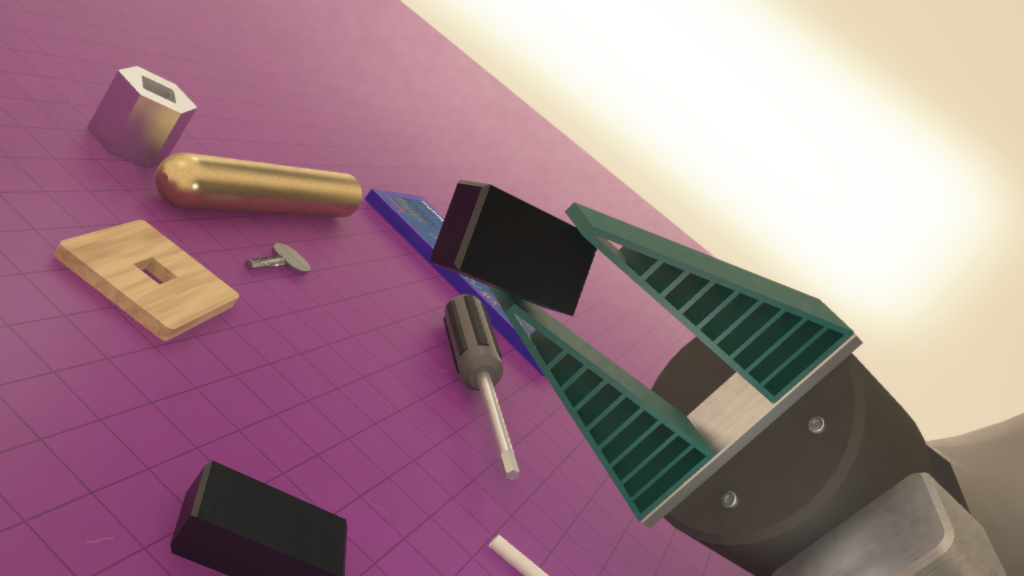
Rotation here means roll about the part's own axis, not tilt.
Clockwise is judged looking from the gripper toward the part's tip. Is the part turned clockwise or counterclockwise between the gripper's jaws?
clockwise

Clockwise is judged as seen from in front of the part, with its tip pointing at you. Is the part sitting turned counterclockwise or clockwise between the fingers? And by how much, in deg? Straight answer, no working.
counterclockwise, 28°
